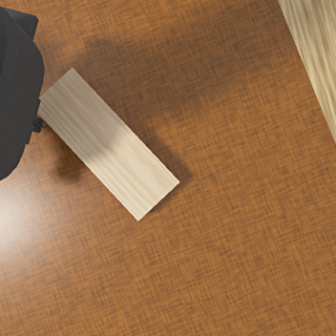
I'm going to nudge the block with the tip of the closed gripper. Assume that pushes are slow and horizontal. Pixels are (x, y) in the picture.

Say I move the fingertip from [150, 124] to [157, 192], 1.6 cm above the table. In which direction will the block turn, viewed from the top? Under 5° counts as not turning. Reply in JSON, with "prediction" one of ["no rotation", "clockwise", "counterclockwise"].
{"prediction": "clockwise"}
